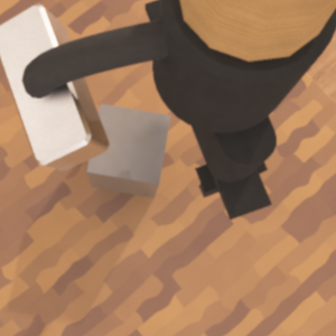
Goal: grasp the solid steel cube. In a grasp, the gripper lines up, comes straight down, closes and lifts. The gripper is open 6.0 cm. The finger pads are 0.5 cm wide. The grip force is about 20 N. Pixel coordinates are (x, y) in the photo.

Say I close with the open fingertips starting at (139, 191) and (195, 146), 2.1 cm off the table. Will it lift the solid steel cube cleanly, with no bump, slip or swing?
No.
